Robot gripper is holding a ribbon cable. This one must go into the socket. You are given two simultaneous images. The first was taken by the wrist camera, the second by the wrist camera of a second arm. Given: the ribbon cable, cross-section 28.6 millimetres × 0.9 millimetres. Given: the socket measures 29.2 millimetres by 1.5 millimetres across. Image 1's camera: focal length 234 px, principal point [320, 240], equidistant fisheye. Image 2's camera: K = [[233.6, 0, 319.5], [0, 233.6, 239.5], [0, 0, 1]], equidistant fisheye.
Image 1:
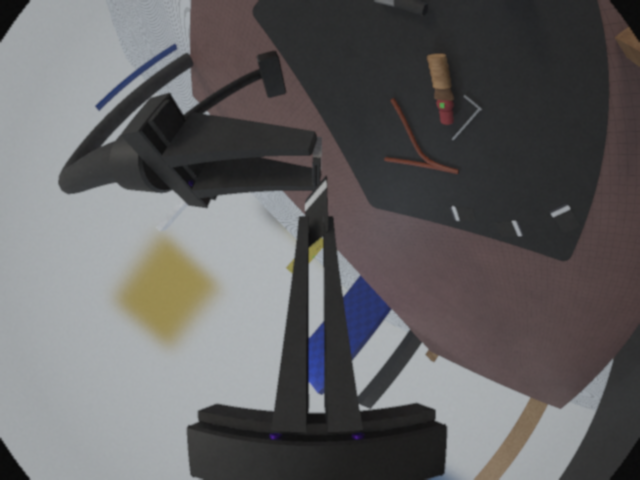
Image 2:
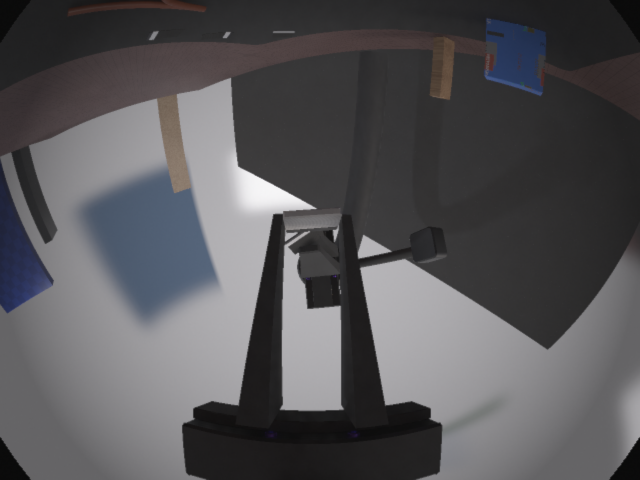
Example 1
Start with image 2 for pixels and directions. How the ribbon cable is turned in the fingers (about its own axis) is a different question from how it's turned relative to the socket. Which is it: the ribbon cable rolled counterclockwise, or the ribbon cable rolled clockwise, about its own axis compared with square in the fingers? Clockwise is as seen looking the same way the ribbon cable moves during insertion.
Clockwise
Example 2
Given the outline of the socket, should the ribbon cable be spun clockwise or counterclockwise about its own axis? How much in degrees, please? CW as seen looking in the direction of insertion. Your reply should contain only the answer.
29° counterclockwise
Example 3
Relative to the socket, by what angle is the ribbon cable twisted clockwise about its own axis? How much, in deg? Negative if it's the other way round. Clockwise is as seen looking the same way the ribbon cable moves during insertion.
+29
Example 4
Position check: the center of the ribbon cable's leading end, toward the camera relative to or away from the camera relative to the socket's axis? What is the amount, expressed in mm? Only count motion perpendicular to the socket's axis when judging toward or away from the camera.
0.9 mm toward
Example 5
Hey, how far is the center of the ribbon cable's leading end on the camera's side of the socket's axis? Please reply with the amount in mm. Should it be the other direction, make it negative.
+0.9
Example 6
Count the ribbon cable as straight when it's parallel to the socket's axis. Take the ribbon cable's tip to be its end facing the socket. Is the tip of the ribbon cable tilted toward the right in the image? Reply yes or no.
no
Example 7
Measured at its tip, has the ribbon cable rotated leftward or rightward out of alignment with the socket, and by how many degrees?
Leftward, 7°
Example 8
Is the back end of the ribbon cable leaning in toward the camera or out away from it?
away
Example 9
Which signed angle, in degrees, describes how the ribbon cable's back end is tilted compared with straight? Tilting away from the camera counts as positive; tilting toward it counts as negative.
+4°
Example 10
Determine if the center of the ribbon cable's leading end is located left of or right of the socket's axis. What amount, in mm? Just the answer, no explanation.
6.3 mm left
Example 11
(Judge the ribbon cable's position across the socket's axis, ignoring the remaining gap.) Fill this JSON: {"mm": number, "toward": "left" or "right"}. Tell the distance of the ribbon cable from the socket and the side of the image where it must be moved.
{"mm": 6.3, "toward": "right"}
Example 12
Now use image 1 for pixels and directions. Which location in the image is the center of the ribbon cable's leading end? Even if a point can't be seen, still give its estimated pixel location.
[315, 188]
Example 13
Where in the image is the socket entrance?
[316, 179]
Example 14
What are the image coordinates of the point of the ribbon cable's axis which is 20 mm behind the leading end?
[315, 213]
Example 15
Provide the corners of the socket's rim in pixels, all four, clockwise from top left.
[315, 165], [317, 165], [317, 191], [315, 191]
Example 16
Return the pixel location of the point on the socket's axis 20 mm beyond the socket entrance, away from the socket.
[314, 206]
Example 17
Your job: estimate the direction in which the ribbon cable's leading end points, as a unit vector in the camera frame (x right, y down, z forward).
[-0.01, -0.88, 0.48]
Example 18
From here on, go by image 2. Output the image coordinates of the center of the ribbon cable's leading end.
[302, 230]
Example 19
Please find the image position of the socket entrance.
[311, 228]
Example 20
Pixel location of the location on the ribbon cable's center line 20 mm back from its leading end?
[306, 238]
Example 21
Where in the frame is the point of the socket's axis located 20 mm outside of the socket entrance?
[311, 237]
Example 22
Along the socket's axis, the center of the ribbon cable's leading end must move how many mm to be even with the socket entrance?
2.9 mm
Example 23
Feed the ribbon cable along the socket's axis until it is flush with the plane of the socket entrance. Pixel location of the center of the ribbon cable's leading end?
[301, 229]
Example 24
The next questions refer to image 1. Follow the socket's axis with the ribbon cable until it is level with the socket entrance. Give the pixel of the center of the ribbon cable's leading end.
[315, 184]
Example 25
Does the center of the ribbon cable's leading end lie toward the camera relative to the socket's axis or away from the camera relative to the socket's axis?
Away
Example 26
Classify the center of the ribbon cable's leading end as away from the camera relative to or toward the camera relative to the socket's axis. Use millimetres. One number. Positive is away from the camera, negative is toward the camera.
+6.3
